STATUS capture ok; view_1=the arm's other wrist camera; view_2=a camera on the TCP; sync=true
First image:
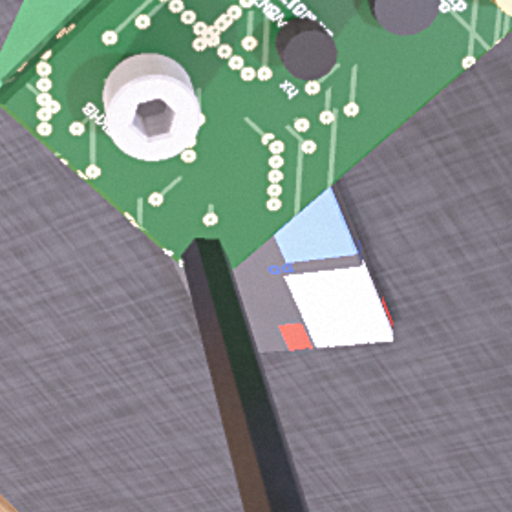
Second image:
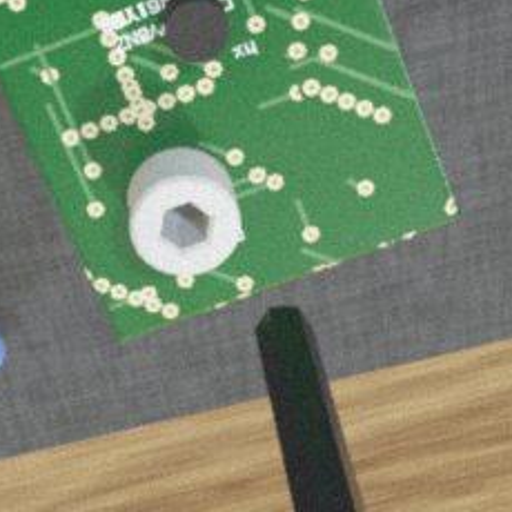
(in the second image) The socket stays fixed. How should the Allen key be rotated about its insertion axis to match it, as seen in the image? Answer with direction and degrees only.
counterclockwise 20 degrees
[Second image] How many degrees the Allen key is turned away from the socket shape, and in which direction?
20° clockwise
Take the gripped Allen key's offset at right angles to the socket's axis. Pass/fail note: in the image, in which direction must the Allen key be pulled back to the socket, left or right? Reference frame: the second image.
Left
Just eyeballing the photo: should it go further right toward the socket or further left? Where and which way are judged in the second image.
It should go further left.
